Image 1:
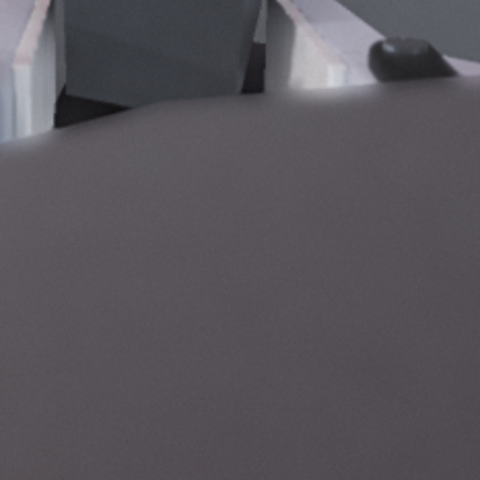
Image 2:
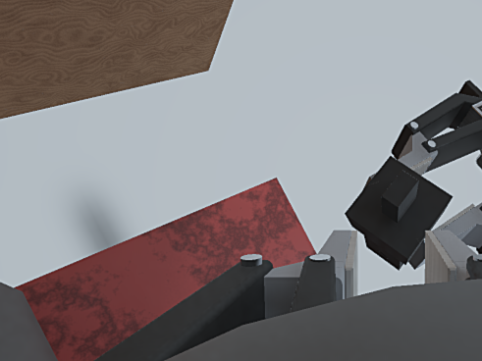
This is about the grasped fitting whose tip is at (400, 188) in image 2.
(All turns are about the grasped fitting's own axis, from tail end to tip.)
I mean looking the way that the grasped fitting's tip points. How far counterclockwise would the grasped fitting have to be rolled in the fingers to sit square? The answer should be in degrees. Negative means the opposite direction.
+16
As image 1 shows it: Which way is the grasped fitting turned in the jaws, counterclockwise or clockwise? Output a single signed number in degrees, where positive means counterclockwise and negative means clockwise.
-16
